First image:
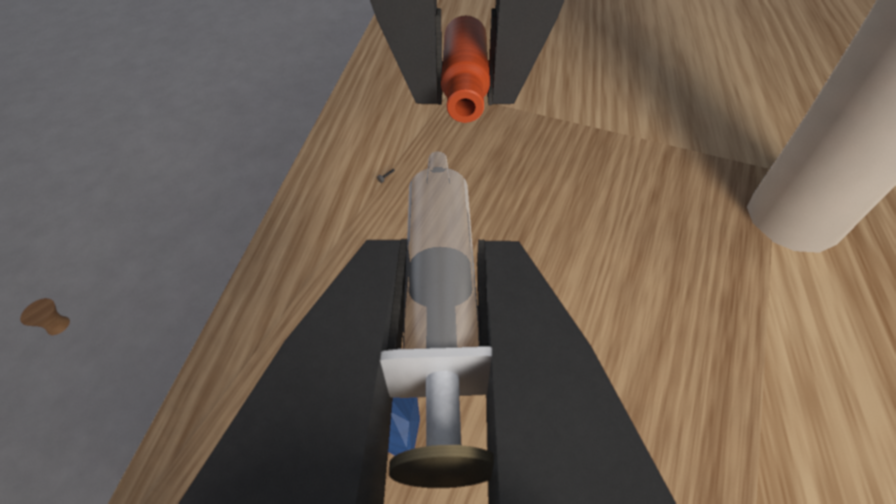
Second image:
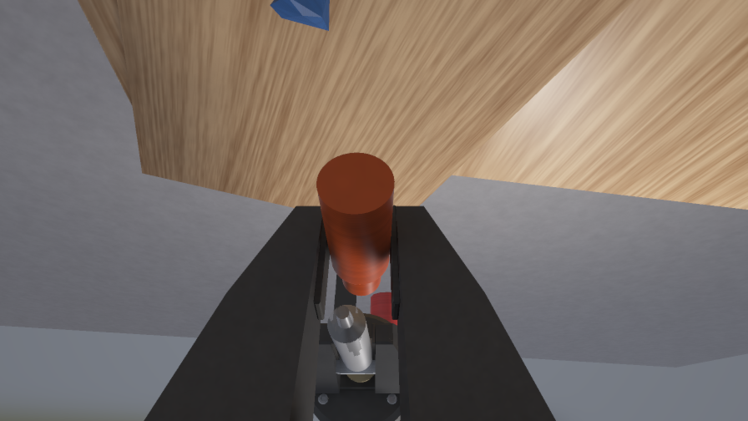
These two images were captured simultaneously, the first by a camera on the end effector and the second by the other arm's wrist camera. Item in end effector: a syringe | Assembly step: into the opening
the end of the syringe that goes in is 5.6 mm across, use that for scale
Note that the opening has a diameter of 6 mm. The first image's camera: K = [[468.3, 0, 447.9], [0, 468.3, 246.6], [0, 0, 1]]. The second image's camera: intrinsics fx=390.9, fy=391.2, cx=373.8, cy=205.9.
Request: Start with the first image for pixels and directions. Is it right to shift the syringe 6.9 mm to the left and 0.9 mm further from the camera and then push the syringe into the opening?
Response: Not yet. That move goes the wrong way. Swing the syringe's rear end 3.0° to the left, pivoting on its leading end. Move the syringe 6.9 mm to the right and 0.9 mm further from the camera. Then guide it straight in.
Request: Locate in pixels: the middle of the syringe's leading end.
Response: (437, 158)
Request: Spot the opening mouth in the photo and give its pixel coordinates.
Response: (465, 107)
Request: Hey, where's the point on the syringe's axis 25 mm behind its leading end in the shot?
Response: (439, 232)
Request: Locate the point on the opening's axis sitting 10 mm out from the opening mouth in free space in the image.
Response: (465, 128)
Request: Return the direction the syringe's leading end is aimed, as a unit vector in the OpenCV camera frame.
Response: [-0.03, -0.76, 0.65]
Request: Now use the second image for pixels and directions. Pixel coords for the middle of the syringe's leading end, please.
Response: (342, 312)
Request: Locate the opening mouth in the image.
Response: (361, 278)
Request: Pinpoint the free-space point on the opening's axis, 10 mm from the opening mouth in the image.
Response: (362, 292)
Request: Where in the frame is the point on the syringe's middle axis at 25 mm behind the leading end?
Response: (350, 334)
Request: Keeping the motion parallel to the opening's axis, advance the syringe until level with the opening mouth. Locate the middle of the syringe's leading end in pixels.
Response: (336, 281)
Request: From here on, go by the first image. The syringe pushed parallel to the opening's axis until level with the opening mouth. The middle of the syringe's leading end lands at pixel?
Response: (441, 104)
